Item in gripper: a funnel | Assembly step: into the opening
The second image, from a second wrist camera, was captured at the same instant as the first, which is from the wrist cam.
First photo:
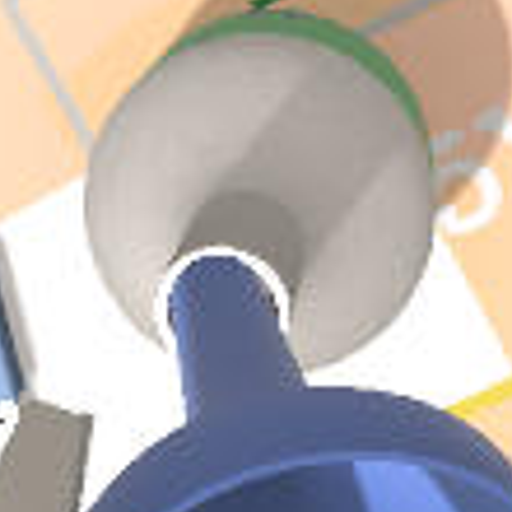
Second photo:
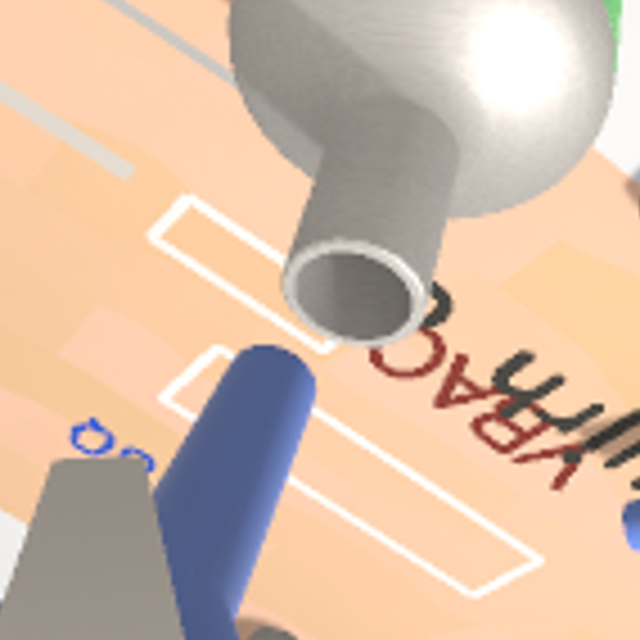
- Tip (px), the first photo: (215,295)
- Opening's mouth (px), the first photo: (222,313)
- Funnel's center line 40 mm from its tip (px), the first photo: (263,457)
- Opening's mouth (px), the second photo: (352,297)
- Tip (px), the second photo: (271,384)
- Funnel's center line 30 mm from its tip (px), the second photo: (196,540)
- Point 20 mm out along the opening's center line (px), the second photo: (318,416)
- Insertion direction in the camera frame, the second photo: [0.31, -0.77, 0.56]
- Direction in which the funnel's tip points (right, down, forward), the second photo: [0.35, -0.59, 0.73]
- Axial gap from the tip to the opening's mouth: 14.4 mm
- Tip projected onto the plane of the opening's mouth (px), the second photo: (298,301)
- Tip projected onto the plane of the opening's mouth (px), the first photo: (228,261)

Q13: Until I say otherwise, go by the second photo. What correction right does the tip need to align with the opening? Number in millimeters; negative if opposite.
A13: 6.4

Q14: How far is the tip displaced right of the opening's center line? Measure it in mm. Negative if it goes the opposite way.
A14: -6.4

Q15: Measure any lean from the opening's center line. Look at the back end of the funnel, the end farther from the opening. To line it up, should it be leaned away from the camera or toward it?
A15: Away

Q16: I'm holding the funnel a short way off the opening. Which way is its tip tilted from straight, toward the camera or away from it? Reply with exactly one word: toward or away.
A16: away

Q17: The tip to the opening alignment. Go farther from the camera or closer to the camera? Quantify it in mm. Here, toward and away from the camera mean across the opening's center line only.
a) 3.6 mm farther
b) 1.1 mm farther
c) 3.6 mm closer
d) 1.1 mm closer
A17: c
